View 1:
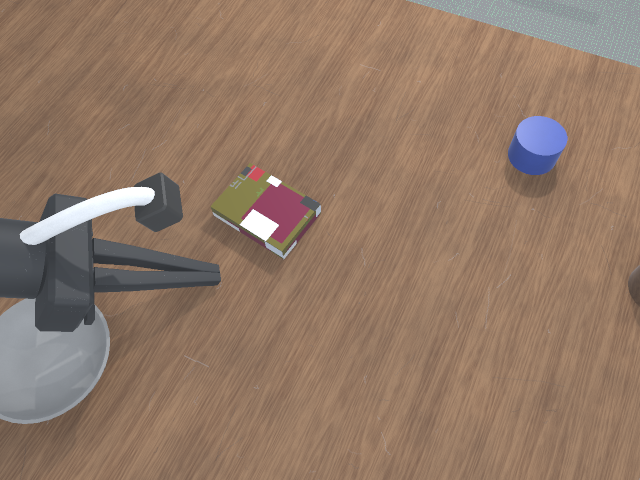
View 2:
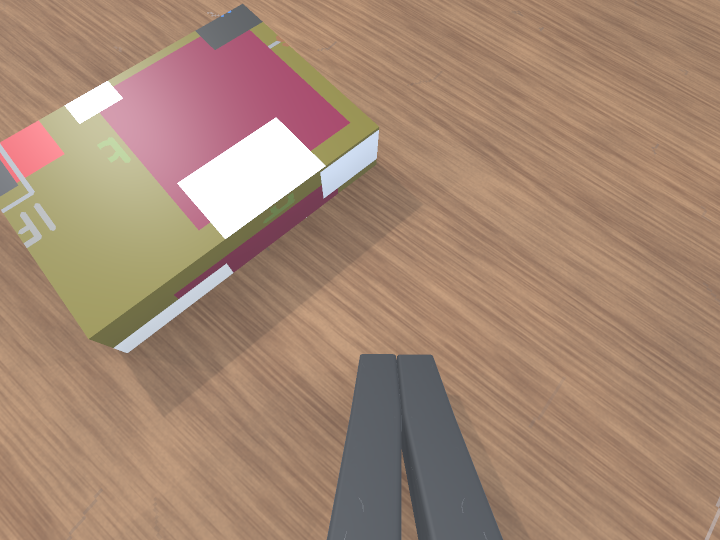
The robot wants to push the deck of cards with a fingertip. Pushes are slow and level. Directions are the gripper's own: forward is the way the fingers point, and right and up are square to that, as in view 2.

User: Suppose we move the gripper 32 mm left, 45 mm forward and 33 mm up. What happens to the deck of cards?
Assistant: It slides, and turns counterclockwise by about 15° (seen from above).
